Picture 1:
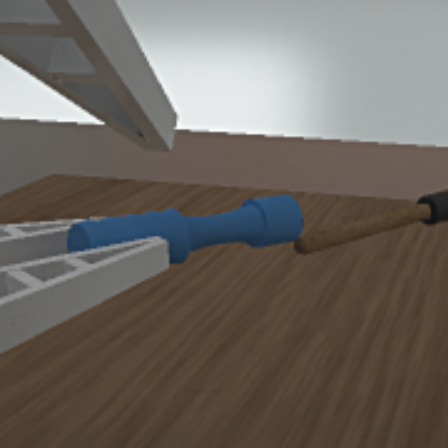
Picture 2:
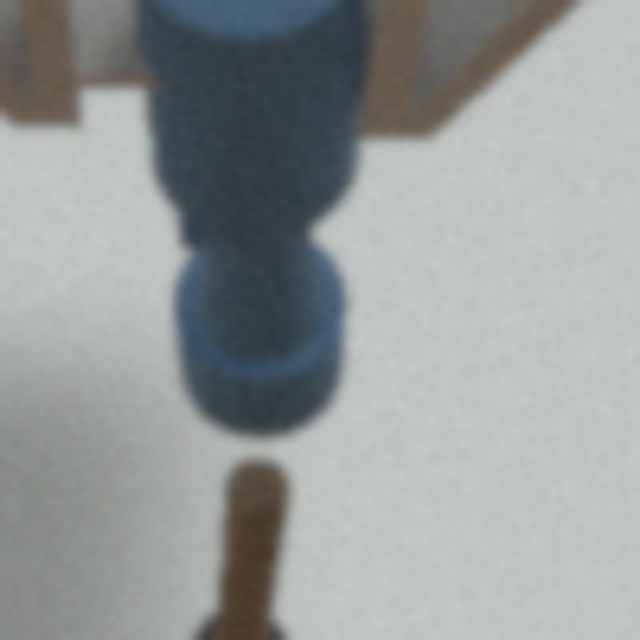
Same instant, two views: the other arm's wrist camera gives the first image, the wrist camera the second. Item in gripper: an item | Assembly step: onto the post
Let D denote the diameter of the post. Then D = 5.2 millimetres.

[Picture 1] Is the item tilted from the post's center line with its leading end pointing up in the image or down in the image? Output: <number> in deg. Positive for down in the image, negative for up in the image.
3.8
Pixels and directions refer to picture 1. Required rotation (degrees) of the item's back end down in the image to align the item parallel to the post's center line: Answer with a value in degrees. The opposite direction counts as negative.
3.8
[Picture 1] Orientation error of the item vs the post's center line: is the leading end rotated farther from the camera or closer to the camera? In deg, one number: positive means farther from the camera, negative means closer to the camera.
-1.3
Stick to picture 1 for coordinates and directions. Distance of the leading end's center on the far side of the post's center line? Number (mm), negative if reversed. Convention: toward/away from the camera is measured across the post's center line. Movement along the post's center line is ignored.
-3.3
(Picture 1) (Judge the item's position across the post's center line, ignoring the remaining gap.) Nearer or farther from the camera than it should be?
nearer
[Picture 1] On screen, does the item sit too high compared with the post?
Yes
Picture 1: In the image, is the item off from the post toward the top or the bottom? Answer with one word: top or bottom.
top
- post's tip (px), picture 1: [297, 246]
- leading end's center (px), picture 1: [289, 218]
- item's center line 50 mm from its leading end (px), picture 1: [107, 247]
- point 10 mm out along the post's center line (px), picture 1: [268, 255]
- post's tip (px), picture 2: [258, 485]
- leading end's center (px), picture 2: [261, 365]
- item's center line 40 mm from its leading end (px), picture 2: [253, 94]
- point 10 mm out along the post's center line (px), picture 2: [263, 442]
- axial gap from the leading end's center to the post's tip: 2.8 mm
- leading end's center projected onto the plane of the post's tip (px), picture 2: [260, 378]
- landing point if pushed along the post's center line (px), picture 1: [297, 216]
